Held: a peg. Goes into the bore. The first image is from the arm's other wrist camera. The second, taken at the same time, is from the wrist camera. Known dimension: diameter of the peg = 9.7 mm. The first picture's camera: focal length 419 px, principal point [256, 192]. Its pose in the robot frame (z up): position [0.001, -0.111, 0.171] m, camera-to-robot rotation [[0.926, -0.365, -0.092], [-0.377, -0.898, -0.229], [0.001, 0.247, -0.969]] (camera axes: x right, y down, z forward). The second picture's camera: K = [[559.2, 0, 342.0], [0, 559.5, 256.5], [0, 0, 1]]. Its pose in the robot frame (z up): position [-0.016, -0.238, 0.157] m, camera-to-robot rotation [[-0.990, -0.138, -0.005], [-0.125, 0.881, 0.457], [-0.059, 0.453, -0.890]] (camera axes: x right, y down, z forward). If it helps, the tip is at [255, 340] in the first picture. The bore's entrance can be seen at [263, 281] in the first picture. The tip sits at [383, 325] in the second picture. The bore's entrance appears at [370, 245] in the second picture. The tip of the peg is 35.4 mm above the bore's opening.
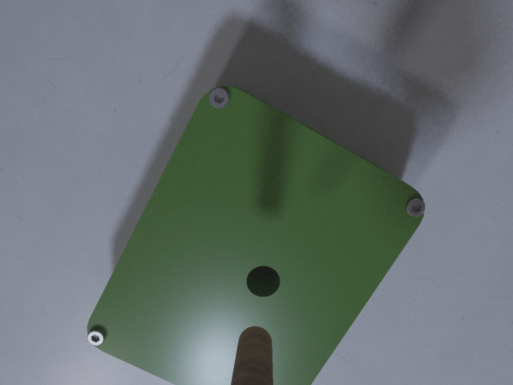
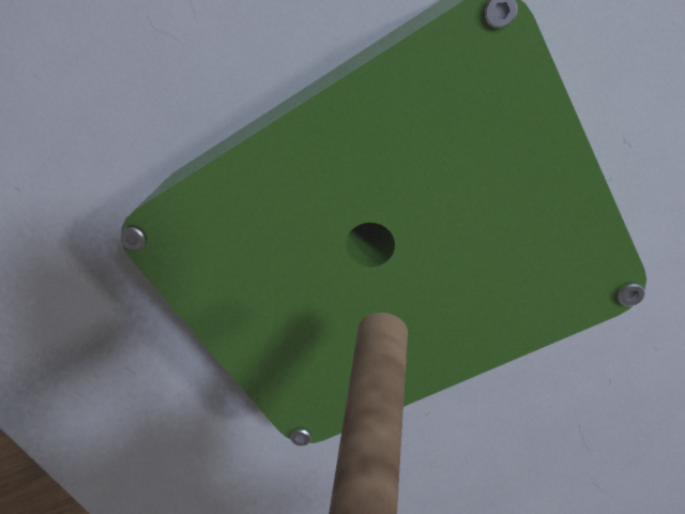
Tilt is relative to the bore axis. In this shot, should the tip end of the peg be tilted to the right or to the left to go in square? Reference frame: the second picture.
It should be tilted to the left.
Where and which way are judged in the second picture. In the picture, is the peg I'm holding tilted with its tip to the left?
No
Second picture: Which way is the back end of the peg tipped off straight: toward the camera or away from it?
The back end is tipped away from the camera.
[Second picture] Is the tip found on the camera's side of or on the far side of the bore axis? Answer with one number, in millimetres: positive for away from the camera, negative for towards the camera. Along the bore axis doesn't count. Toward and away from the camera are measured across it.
0.4
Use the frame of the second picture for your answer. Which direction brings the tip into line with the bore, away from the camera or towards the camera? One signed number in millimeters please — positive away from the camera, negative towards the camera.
-0.4
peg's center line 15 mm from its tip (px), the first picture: [253, 364]
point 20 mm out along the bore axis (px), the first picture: [264, 309]
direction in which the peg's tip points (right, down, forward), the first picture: [0.03, -0.04, 1.00]
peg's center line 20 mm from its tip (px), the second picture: [374, 410]
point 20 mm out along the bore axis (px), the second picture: [368, 284]
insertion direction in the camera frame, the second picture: [0.06, -0.45, 0.89]
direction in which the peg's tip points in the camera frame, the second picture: [0.13, -0.61, 0.78]
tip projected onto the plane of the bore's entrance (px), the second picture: [382, 246]
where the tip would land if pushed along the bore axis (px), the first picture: [255, 284]
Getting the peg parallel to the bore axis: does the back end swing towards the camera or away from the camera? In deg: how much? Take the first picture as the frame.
12° away
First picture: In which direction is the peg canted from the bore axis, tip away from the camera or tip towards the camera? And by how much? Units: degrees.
12° away
